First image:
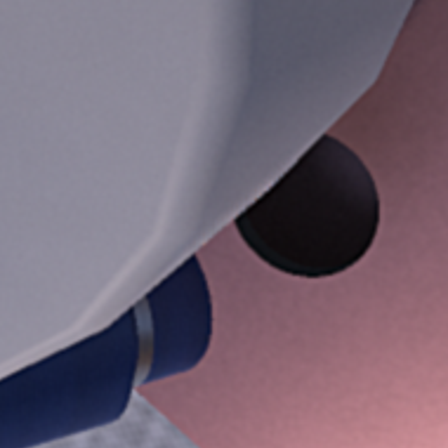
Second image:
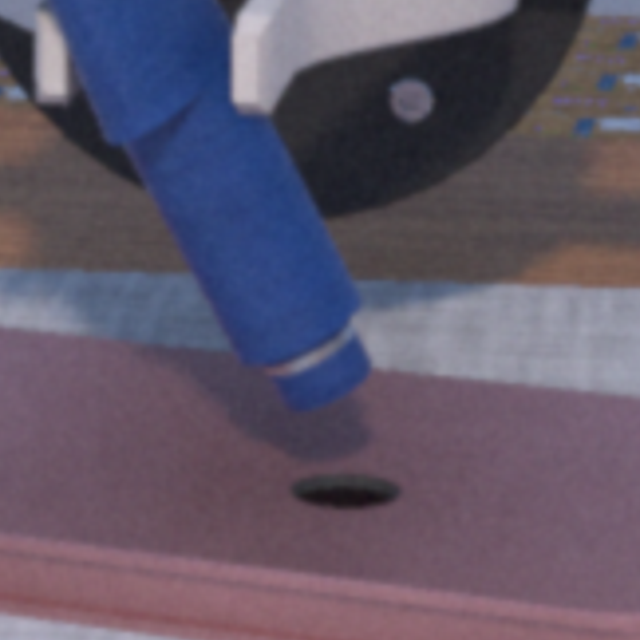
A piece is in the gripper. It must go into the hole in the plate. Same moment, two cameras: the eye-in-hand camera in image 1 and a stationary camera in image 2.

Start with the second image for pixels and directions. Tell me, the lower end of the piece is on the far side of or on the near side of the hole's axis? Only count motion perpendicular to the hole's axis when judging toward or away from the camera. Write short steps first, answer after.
The second image: leading end at (329, 386), hole at (345, 490)
The first image: leading end at (175, 300), hole at (301, 205)
Let g be the gap along the axis, d the offset away from the second image's camera, and s the offset to the right in the second image
s ≈ -1.8 mm
In the second image it looks 10.7 mm out along the axis: 0.95 g + 0.33 d = 10.7
In the first image it looks 9.9 mm out along the axis: 0.63 g - 0.69 d - 0.36 s = 9.9
Solving: g = 12.1 mm, d = -2.4 mm
Final answer: near side
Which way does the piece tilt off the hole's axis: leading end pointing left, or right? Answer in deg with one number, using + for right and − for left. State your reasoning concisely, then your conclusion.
Leading end at (329, 386)
30 mm back along its center line: (198, 135)
If it were straight, that would be at (335, 101)
The difference has a component of 135.5 px left
At about 9.97 px/mm, that's 135.5 / 9.97 = 13.6 mm
Its rear end leans asin(13.6 / 30) = 27° that way, so its leading end points right
Final answer: 27
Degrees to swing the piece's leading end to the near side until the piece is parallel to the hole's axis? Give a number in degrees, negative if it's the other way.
3
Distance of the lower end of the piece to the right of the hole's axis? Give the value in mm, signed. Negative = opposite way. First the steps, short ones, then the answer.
Leading end at (329, 386), hole at (345, 490)
Gap along the axis ≈ 12.1 mm
Pushed straight in, it lands at (327, 497)
Its miss has a component of 17.3 px left
Scale that way ≈ 9.63 px/mm
Offset = 17.3 / 9.63 = 1.8 mm
Final answer: -1.8
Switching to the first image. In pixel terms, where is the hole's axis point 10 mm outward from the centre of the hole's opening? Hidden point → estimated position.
(222, 271)
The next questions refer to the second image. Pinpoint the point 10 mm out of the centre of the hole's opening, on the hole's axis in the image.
(347, 399)
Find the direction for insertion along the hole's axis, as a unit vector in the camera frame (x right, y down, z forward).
[0.01, 0.95, 0.32]
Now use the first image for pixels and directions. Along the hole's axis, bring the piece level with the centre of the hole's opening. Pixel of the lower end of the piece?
(270, 222)
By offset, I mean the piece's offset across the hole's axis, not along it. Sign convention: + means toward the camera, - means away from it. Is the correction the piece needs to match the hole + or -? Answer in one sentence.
The correction is +.
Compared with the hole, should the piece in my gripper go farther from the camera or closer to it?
It should go closer to the camera.
